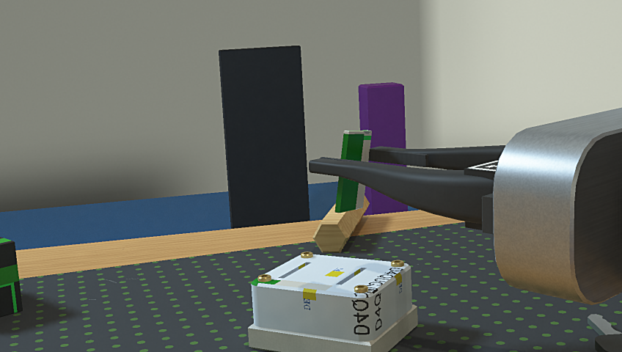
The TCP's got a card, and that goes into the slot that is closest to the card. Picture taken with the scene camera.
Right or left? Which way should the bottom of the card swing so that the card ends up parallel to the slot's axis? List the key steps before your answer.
Bottom at x=349, y=210
30 mm back along its center line: x=357, y=135
If it were straight, that would be at x=345, y=135
The difference has a component of 11.9 px right
At about 2.54 px/mm, that's 11.9 / 2.54 = 4.7 mm
Its tail end leans asin(4.7 / 30) = 9° that way, so its bottom points left
=> right
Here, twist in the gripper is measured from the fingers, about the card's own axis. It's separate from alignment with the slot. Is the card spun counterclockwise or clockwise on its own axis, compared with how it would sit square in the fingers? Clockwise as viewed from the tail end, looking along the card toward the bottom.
counterclockwise
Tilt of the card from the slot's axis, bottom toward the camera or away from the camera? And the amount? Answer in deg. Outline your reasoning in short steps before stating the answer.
If it were straight, the card would be seen about 77° from end-on
It's seen about 82° from end-on
Its tail end leans 82 - 77 = 5° away from the camera, so its bottom points toward the camera
=> toward, 5°
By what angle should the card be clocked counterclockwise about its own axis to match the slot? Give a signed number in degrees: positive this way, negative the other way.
-3
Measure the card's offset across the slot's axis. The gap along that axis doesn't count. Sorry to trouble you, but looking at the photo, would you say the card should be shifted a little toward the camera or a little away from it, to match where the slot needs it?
away
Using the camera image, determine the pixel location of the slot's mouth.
x=351, y=275
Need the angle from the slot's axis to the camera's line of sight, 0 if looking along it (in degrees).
73°
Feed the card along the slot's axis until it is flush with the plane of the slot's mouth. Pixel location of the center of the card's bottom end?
x=352, y=279
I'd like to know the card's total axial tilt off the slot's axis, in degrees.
10°
